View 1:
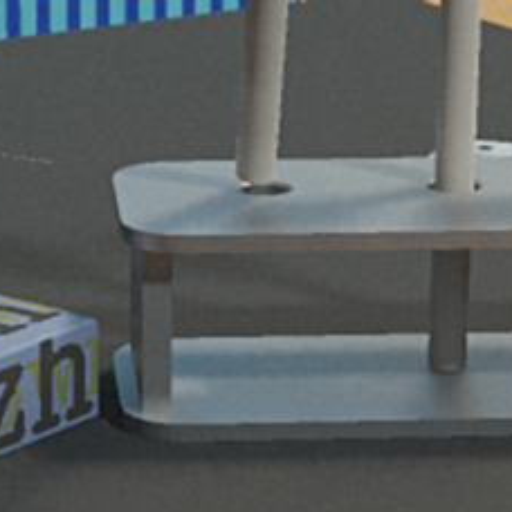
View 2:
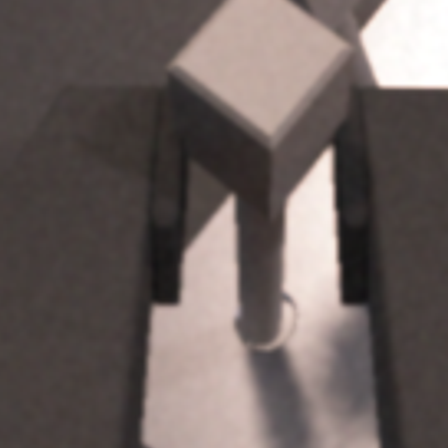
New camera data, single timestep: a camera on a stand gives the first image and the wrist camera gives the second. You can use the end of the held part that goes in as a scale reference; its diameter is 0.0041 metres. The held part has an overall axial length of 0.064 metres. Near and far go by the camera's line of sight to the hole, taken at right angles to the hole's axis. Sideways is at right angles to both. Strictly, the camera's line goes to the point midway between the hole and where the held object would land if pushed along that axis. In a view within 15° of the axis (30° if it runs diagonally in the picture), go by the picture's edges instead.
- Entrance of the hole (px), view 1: (264, 187)
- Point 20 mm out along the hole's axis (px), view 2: (207, 218)
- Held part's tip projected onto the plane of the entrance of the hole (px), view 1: (254, 190)

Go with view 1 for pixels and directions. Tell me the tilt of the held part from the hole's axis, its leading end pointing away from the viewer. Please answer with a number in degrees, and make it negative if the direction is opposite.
18

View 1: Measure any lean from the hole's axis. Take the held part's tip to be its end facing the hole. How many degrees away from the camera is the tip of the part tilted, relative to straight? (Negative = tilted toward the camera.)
18°
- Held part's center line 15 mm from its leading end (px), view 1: (264, 47)
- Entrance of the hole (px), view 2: (265, 318)
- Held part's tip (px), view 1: (254, 173)
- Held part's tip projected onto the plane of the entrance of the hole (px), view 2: (265, 332)
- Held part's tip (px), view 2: (260, 324)
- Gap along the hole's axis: 1.7 mm

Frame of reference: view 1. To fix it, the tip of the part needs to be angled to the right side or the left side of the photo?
It needs to be angled to the right side.
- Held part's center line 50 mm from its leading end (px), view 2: (260, 137)

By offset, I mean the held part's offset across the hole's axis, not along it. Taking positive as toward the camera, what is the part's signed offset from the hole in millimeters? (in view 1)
+0.9 mm

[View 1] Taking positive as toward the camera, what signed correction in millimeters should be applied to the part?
-0.9 mm
